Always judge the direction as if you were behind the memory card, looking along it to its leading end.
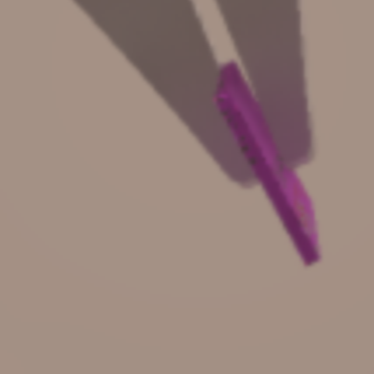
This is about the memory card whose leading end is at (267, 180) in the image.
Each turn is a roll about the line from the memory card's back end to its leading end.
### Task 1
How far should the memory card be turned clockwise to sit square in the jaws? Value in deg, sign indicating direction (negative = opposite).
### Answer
-4.2
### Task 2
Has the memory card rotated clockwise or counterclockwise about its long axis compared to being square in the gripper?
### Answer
Clockwise
